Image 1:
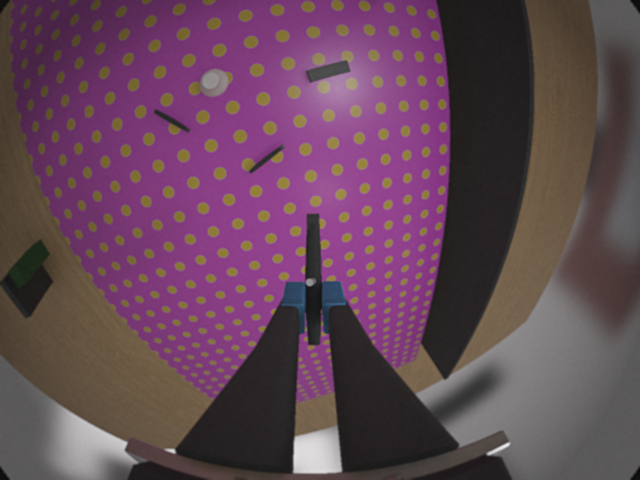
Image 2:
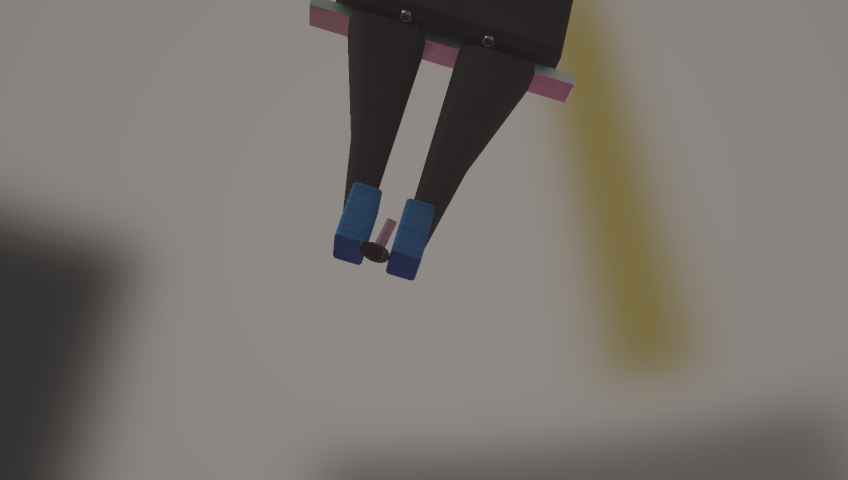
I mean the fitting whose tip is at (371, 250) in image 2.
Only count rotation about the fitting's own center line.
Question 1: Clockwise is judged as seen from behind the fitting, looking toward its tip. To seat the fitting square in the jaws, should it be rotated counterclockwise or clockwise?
Clockwise
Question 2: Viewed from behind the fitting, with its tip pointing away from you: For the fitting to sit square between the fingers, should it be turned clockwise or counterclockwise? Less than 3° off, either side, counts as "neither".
Clockwise
